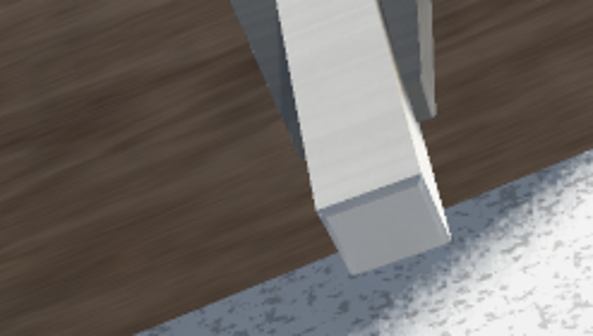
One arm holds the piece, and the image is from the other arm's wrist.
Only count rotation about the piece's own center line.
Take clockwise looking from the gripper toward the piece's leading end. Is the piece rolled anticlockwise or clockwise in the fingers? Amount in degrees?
Clockwise, 3.9 degrees
